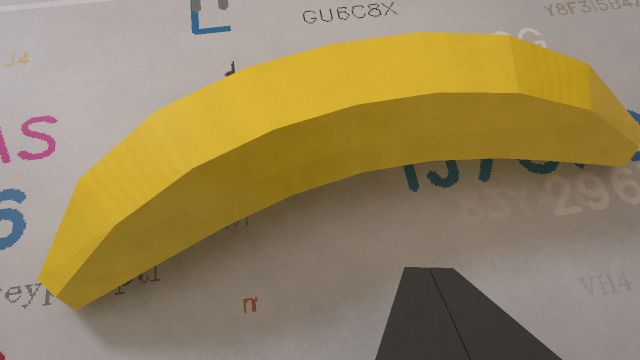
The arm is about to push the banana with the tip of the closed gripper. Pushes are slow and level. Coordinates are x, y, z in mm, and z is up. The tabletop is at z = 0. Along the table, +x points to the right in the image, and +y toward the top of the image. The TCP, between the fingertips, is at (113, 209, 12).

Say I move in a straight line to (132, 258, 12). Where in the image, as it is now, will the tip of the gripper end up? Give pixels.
(486, 83)

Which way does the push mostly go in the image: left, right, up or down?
up

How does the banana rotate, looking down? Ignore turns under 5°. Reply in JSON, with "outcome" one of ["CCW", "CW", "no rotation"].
{"outcome": "CCW"}
